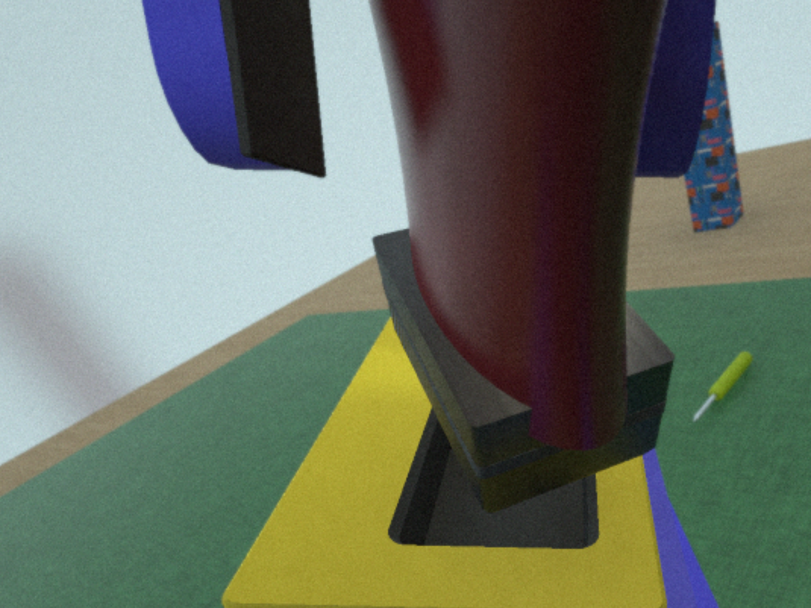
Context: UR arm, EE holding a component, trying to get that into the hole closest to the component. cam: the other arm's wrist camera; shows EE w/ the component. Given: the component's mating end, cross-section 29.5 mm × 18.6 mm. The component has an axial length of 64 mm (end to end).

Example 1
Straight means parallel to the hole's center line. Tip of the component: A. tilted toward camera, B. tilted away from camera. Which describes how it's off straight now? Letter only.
B
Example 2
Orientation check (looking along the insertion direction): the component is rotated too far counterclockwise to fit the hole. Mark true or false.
True
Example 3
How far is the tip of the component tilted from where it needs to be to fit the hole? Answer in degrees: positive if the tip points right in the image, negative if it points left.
+2°
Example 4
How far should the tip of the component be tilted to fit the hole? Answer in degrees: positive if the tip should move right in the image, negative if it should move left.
-2°
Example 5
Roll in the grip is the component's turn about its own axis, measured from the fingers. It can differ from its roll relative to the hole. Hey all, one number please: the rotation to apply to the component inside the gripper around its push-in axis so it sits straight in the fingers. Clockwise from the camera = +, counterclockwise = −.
27°
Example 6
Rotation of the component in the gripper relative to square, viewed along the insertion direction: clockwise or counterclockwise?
Counterclockwise
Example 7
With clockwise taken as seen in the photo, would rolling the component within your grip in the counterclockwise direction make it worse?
Yes
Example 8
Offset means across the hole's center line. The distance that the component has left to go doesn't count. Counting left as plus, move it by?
1.4 mm
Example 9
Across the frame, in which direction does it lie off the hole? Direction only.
right
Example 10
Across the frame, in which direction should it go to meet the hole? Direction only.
left
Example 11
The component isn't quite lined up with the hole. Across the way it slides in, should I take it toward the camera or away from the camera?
away
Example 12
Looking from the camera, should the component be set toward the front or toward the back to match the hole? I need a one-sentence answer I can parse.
It should be set toward the back.
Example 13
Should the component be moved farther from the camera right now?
Yes
